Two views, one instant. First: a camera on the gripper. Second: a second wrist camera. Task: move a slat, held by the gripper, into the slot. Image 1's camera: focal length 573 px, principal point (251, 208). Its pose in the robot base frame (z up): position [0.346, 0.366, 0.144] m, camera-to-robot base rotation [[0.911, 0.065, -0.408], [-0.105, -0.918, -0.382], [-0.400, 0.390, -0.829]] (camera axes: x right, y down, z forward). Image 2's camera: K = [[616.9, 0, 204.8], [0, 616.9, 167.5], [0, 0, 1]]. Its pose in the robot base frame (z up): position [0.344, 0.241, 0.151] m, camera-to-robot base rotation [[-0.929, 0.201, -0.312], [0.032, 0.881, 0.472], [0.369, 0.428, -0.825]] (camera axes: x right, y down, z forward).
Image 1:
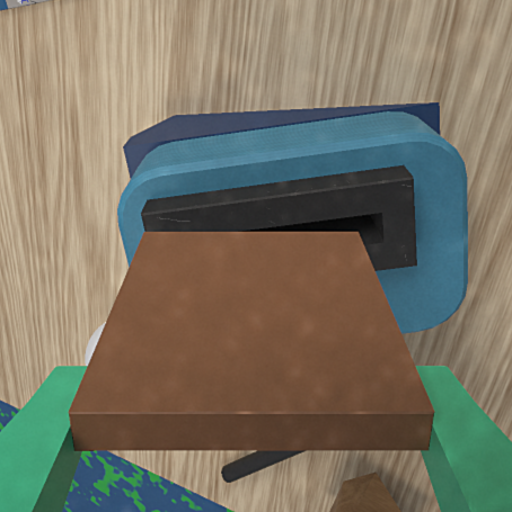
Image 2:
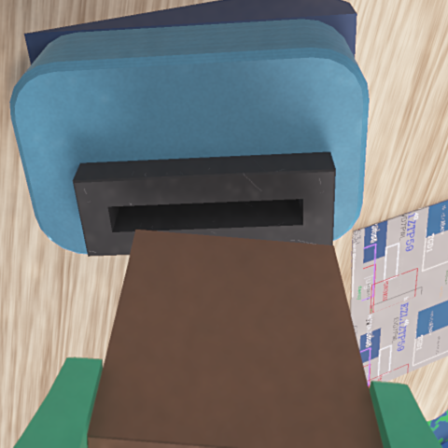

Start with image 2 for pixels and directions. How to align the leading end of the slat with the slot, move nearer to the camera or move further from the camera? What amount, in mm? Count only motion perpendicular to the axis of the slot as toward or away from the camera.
Nearer, 3.0 mm

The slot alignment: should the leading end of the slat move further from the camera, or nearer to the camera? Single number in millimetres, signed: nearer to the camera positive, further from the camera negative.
+3.0

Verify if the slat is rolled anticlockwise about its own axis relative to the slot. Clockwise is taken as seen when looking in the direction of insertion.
No

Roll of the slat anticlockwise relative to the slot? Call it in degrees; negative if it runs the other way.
-8
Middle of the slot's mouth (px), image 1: (281, 240)
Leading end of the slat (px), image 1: (251, 244)
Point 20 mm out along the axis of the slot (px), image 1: (287, 288)
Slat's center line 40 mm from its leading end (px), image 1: (251, 377)
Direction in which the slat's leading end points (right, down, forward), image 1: [0.00, -0.37, 0.93]
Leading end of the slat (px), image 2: (233, 248)
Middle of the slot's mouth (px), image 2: (205, 215)
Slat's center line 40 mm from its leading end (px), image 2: (234, 404)
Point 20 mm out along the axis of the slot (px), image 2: (201, 274)
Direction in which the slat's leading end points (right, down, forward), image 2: [0.04, -0.48, 0.87]
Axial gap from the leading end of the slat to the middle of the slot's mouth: 7.4 mm
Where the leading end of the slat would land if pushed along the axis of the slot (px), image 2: (233, 228)
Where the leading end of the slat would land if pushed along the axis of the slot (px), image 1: (251, 229)
